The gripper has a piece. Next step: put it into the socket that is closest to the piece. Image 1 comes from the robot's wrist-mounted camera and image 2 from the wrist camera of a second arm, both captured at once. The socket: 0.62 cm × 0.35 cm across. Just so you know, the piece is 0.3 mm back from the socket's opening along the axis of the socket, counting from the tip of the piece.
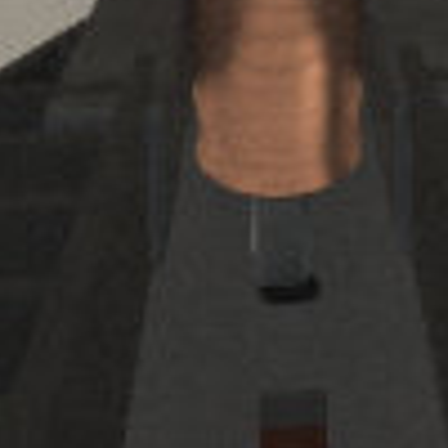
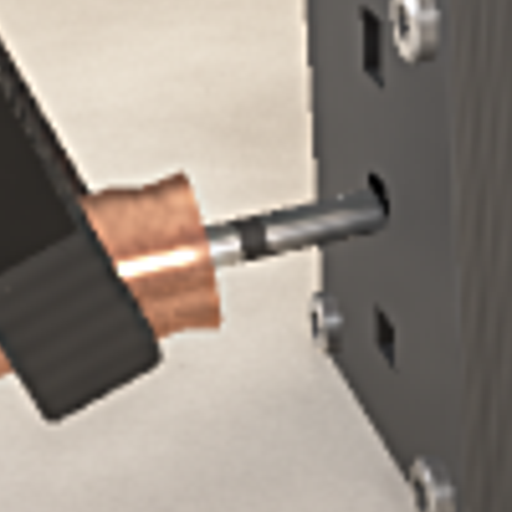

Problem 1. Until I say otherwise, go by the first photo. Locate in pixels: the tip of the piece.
(282, 277)
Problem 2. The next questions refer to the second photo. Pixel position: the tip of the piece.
(378, 209)
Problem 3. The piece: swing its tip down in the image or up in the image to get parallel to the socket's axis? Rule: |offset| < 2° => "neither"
down
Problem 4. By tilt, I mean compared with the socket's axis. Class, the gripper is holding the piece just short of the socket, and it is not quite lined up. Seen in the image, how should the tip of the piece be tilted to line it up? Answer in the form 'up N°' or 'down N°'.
down 5°
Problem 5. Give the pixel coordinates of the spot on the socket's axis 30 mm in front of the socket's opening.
(50, 238)
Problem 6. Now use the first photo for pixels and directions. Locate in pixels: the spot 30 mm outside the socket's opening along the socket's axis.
(283, 56)
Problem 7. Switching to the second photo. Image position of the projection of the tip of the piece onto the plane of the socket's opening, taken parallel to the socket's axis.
(381, 209)
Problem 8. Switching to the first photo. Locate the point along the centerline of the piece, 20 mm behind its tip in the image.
(278, 114)
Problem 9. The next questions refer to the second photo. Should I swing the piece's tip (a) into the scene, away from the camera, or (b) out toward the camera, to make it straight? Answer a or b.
a
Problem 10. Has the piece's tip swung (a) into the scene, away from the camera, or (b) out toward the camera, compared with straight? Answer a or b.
b
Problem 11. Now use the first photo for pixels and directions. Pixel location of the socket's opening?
(289, 288)
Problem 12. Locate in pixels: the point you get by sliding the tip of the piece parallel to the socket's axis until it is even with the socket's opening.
(282, 279)
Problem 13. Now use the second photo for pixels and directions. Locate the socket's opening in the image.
(378, 195)
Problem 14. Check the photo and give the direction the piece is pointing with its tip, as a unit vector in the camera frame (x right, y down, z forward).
[0.97, -0.21, 0.10]
